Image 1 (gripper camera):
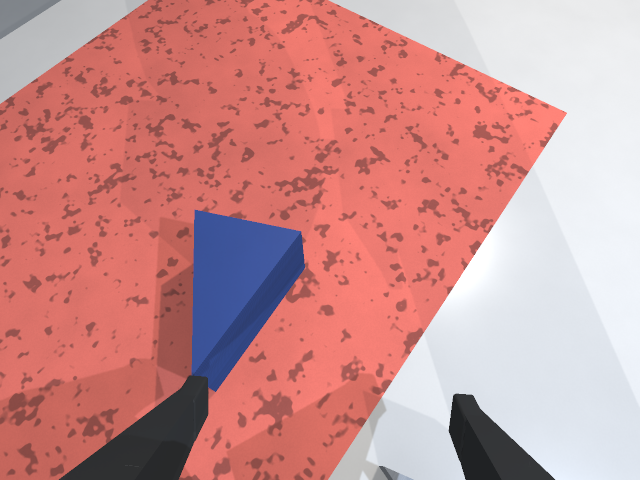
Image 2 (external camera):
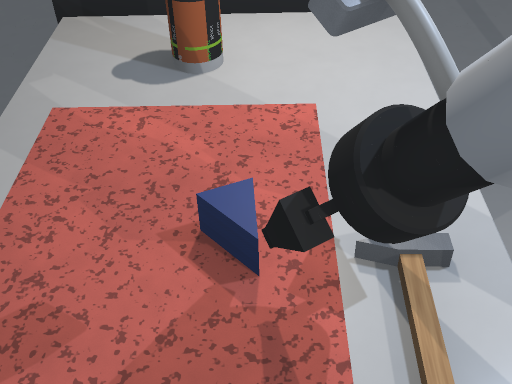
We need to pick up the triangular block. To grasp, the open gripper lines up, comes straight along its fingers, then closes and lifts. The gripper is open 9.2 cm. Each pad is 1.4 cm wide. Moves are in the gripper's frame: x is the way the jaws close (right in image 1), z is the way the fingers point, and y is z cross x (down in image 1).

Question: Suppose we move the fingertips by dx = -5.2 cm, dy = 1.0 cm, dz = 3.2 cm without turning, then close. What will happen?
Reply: It's held firmly, and lifts cleanly.

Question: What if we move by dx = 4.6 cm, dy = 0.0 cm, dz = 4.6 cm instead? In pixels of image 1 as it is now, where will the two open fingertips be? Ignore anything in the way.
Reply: [330, 347] and [524, 359]

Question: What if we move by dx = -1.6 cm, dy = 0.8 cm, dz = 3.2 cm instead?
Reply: [195, 368] and [395, 382]

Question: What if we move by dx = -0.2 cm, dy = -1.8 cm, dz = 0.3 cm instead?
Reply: [204, 348] and [447, 364]

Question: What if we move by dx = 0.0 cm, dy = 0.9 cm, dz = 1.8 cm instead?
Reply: [221, 390] and [437, 405]
